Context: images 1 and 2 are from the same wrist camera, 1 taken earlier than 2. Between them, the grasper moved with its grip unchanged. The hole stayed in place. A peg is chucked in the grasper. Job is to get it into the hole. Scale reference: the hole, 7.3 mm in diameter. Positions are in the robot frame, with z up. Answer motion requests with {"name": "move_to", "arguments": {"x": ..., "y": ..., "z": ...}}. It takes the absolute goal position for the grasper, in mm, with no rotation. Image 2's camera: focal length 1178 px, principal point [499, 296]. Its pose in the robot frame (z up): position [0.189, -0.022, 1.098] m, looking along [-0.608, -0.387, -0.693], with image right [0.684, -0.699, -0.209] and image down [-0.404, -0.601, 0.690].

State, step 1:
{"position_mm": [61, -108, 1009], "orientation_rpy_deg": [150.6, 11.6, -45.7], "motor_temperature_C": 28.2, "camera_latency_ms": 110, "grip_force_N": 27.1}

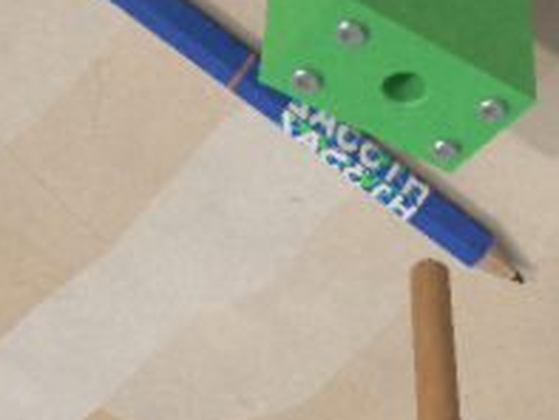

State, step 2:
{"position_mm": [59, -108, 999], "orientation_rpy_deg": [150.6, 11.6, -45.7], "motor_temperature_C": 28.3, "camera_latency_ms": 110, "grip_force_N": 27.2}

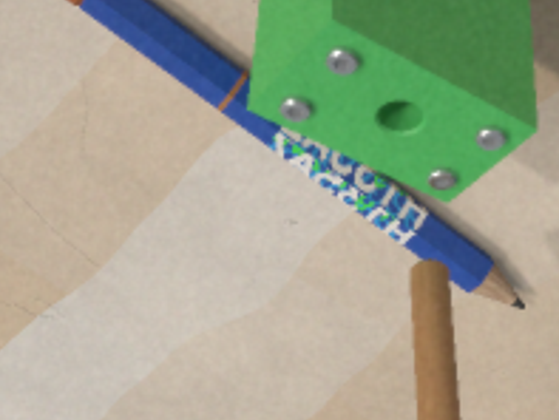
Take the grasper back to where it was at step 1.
{"name": "move_to", "arguments": {"x": 61, "y": -108, "z": 1009}}
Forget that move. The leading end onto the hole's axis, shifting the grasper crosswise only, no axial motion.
{"name": "move_to", "arguments": {"x": 77, "y": -88, "z": 1005}}
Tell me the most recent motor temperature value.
28.3 C
